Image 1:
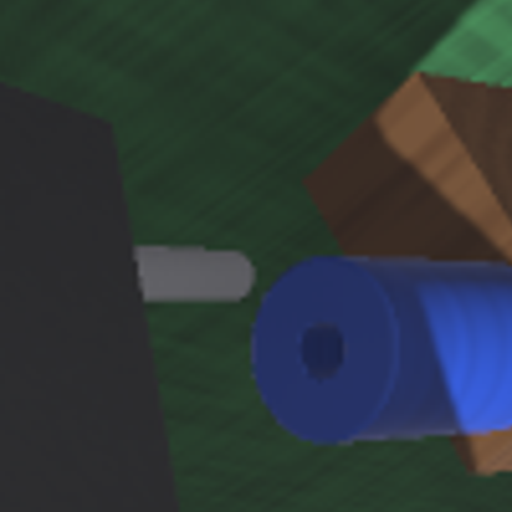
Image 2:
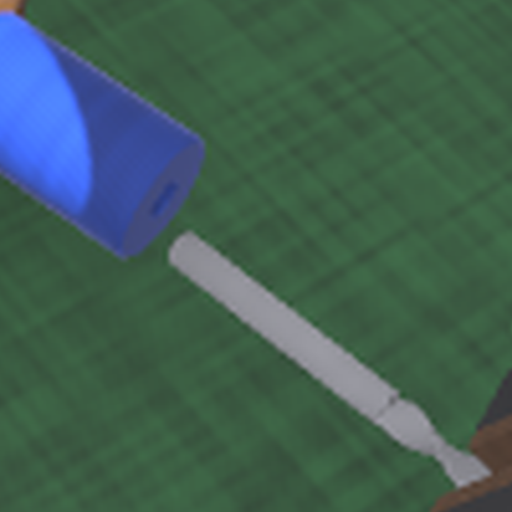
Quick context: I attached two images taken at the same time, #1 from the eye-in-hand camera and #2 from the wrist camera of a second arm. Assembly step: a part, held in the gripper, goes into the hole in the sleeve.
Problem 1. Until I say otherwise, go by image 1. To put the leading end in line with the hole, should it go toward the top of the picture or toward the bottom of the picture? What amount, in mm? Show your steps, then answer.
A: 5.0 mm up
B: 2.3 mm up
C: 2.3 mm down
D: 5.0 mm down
Leading end at (234, 276), hole at (320, 349)
Gap along the axis ≈ 1.5 mm
Pushed straight in, it lands at (247, 276)
Its miss has a component of 72.0 px toward the top of the picture
Scale that way ≈ 14.46 px/mm
Offset = 72.0 / 14.46 = 5.0 mm
Final answer: D
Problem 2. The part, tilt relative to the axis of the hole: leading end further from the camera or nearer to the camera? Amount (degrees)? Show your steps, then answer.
Leading end at (234, 276)
10 mm back along its center line: (160, 272)
If it were straight, that would be at (139, 273)
The difference has a component of 19.8 px nearer to the camera
At about 11.29 px/mm, that's 19.8 / 11.29 = 1.8 mm
Its tail end leans asin(1.8 / 10) = 10° that way, so its leading end points further from the camera
Final answer: 10° further
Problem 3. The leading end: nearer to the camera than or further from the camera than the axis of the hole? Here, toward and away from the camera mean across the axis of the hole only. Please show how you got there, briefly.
Image 1: leading end at (234, 276), hole at (320, 349)
Image 2: leading end at (178, 245), hole at (164, 199)
Let g be the gap along the axis, d the offset away from image 1's camera, and s the offset downward in image 1
s ≈ -5.0 mm
In image 1 it looks 6.0 mm out along the axis: 0.6 g + 0.8 d + 0.02 s = 6.0
In image 2 it looks 3.5 mm out along the axis: 0.96 g + 0.25 d - 0.08 s = 3.5
Solving: g = 1.5 mm, d = 6.5 mm
Final answer: further
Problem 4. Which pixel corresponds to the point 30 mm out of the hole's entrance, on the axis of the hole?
(6, 352)
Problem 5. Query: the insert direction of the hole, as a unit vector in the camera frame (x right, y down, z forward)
[0.77, 0.06, 0.64]
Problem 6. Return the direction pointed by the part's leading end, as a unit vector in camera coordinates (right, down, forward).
[0.64, 0.07, 0.76]
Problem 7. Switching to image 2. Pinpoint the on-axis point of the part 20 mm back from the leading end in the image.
(342, 373)
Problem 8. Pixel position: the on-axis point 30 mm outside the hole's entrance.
(444, 389)
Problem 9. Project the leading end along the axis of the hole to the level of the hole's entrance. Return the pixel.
(165, 236)
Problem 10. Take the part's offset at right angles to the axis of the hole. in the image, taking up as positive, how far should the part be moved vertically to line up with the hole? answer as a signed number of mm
+2.7 mm
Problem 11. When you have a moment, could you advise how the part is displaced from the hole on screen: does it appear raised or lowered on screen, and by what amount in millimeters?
Lowered, 2.7 mm
